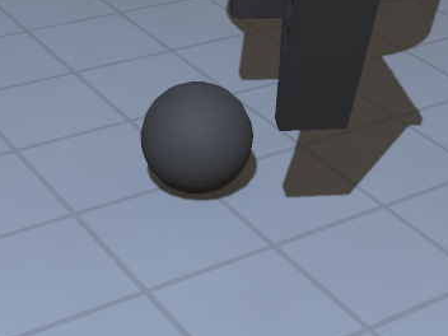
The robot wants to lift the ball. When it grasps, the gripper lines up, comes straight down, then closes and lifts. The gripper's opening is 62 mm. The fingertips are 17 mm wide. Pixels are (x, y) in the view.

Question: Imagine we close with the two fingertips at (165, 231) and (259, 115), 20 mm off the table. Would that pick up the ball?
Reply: No.
